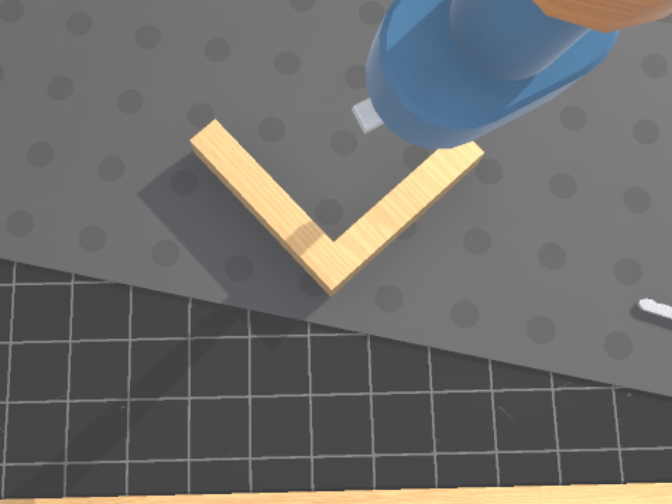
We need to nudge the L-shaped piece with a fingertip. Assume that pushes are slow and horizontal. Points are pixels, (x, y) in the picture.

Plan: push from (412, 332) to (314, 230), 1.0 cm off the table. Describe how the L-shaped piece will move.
It slides, and turns clockwise by about 20° (seen from above).
